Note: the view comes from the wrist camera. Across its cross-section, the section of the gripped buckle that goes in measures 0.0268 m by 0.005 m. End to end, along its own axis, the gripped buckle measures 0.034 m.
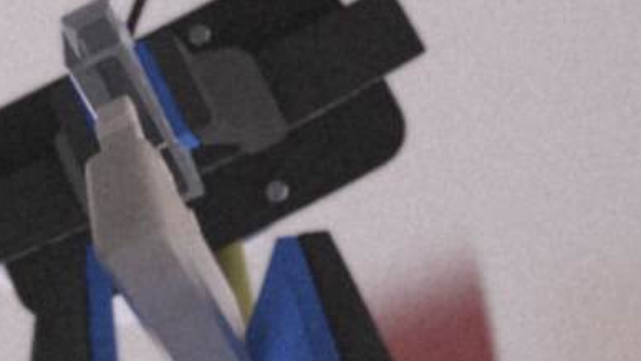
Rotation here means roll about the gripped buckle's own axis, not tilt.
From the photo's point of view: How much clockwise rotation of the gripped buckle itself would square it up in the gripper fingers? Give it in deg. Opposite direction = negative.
29
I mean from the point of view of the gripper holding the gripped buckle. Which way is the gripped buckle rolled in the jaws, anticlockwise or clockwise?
anticlockwise
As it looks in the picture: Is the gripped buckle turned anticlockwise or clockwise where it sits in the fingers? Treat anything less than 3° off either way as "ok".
anticlockwise
